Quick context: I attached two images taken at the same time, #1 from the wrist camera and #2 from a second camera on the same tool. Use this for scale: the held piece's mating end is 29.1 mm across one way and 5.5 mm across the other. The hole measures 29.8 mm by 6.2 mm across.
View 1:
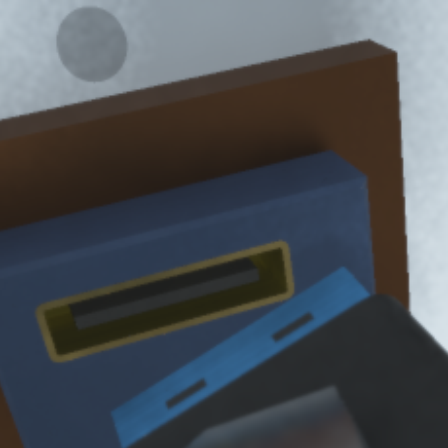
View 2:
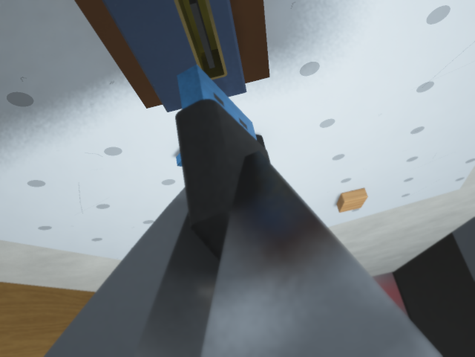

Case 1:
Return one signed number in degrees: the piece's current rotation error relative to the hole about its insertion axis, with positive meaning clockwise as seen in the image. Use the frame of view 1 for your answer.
-19.5

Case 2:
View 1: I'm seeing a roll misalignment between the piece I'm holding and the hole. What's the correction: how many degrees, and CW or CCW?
19.5° CW
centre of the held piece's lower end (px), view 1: (238, 356)
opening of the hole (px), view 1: (171, 301)
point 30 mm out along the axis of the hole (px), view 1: (245, 424)
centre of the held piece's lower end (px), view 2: (219, 101)
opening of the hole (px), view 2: (204, 41)
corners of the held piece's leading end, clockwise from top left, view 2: (176, 74), (196, 63), (252, 121), (236, 129)
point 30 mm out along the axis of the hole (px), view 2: (224, 135)
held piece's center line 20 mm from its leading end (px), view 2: (233, 168)
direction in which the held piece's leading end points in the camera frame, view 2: [-0.19, -0.88, 0.44]
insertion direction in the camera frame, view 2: [-0.19, -0.90, 0.40]
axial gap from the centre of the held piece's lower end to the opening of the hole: 17.9 mm
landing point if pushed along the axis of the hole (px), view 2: (208, 49)
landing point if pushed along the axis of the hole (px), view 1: (195, 291)
